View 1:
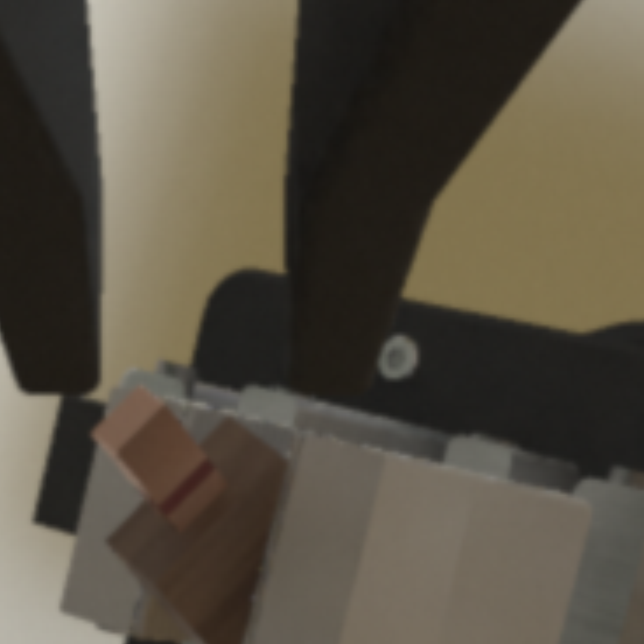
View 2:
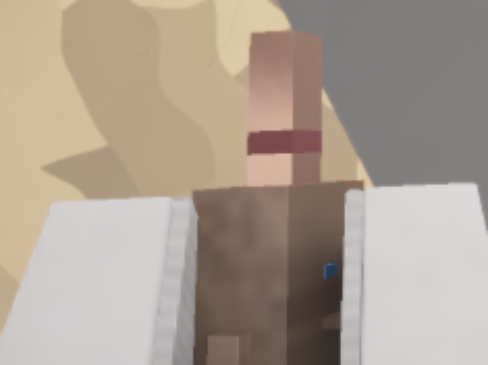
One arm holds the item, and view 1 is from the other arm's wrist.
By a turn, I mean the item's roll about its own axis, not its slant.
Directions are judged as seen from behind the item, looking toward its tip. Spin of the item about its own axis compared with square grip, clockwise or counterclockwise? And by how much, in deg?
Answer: 19° counterclockwise
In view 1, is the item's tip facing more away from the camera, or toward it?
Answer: Toward
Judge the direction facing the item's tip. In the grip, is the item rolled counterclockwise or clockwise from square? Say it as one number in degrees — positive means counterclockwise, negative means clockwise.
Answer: -19
